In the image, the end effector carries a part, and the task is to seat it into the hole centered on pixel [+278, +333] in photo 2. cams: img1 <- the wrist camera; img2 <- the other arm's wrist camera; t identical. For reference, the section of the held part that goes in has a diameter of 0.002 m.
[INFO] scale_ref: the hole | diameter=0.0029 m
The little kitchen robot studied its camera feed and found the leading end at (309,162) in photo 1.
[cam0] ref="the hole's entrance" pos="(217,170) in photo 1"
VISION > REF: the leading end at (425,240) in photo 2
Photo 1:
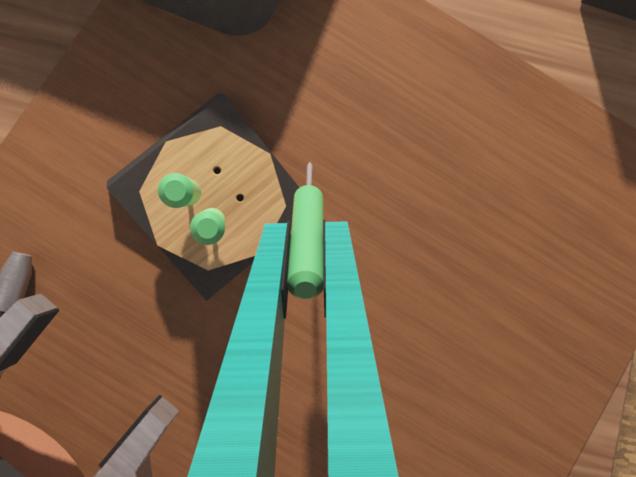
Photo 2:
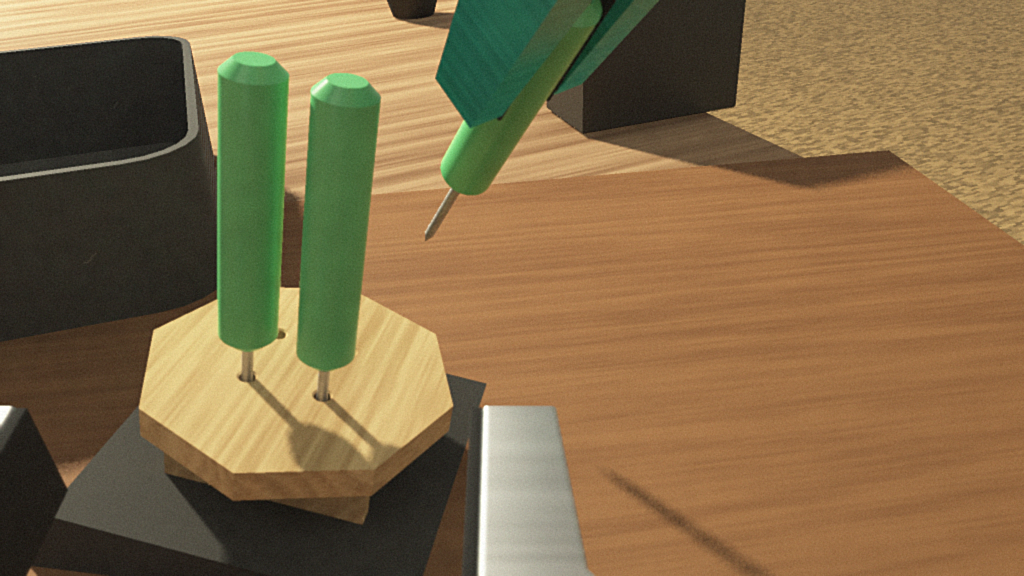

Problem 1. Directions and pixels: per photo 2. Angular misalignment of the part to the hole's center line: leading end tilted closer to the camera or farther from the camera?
farther
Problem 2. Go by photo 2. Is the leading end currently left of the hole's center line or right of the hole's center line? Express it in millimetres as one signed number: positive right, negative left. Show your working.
Leading end at (425,240), hole at (278,333)
Gap along the axis ≈ 10.6 mm
Pushed straight in, it lands at (419,283)
Its miss has a component of 135.2 px right
Scale that way ≈ 5.04 px/mm
Offset = 135.2 / 5.04 = 26.8 mm
=> +26.8
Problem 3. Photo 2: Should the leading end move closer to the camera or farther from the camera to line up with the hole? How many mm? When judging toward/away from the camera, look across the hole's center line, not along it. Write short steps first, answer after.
Leading end at (425,240), hole at (278,333)
Gap along the axis ≈ 10.6 mm
Pushed straight in, it lands at (419,283)
Its miss has a component of 62.6 px farther from the camera
Scale that way ≈ 2.79 px/mm
Offset = 62.6 / 2.79 = 22.4 mm
=> closer, 22.4 mm
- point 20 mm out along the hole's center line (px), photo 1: (216,167)
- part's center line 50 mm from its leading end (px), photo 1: (307,237)
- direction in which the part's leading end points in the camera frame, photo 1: [0.00, -0.57, 0.82]
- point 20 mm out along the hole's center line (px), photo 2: (282,241)
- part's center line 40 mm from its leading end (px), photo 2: (490,131)
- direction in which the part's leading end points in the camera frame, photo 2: [-0.36, 0.42, 0.83]
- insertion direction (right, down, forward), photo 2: [-0.17, 0.83, 0.52]
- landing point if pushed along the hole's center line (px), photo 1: (305,164)
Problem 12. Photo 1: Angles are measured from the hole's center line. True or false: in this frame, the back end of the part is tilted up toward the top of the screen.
False
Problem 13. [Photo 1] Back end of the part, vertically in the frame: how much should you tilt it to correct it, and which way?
30°, up
